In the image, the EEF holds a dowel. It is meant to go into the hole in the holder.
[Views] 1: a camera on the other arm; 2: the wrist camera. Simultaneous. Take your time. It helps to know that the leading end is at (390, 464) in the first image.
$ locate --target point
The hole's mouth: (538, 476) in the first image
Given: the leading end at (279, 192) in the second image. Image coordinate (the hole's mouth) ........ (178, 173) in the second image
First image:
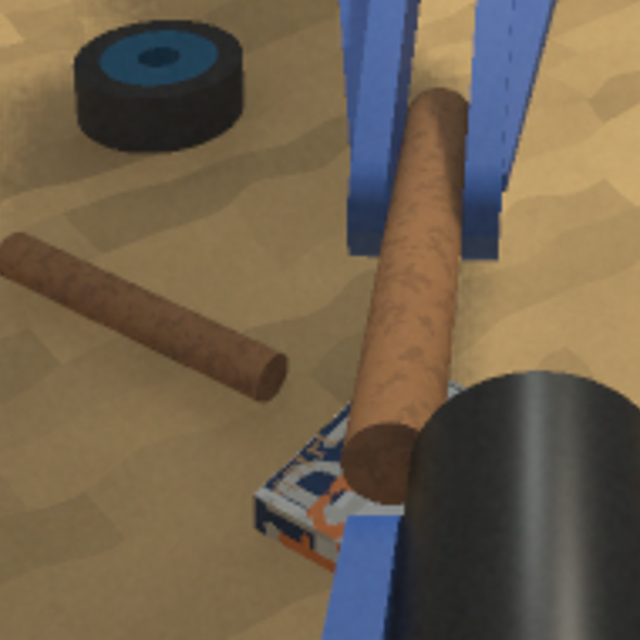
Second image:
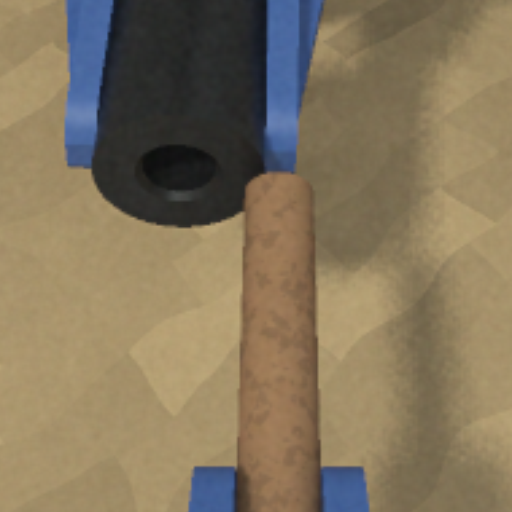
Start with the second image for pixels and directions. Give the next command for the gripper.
Tilt the dowel's tail end 3° toward the camera, pivoting on its leading end. Shift the dowel 11.4 mm left. Then slide it straight in.
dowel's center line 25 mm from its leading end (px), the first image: (417, 276)
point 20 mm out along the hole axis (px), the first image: (538, 305)
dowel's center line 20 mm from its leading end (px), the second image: (278, 360)
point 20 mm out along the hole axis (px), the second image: (164, 331)
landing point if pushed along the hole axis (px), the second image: (279, 180)
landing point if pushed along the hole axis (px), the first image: (388, 482)
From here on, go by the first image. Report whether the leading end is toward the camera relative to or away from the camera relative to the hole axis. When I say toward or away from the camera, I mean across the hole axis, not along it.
away
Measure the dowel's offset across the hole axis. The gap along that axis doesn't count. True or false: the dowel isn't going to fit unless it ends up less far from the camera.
True
